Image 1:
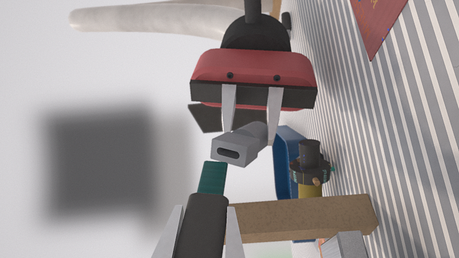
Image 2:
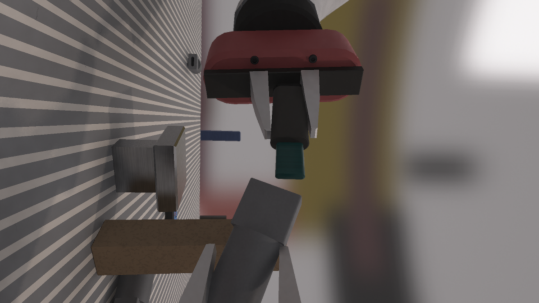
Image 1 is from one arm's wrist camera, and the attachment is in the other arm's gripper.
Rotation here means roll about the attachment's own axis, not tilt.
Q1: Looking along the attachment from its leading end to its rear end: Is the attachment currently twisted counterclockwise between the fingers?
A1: No

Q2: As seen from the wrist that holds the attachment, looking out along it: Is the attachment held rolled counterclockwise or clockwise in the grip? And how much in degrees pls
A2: 3.2° counterclockwise

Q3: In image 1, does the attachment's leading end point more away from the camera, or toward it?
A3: Toward

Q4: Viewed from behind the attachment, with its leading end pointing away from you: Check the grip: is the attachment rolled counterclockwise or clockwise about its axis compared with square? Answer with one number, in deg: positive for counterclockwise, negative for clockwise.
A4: 3.2
